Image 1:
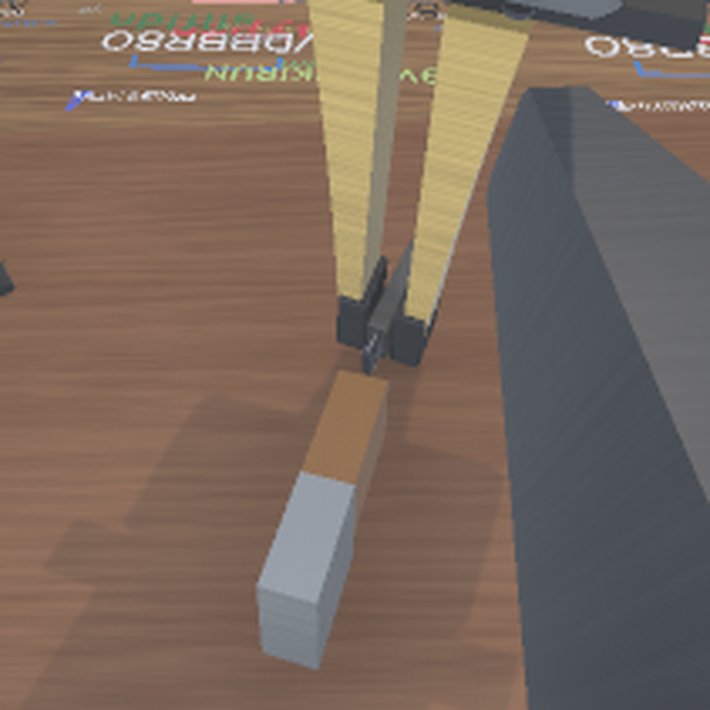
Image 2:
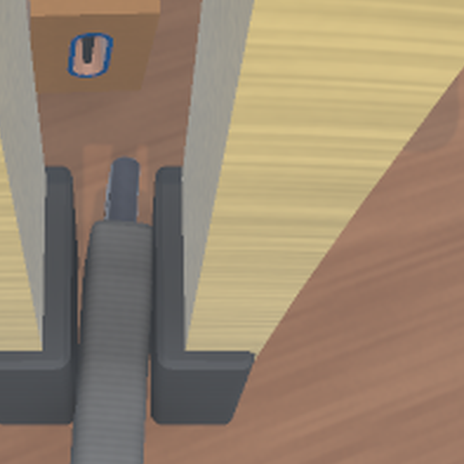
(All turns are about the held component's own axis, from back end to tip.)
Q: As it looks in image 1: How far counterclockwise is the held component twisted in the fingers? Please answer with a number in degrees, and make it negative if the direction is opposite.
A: 5
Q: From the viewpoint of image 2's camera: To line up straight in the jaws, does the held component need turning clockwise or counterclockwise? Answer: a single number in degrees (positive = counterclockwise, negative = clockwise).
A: 5
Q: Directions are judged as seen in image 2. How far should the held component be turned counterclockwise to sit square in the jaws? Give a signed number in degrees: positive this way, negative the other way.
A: 5
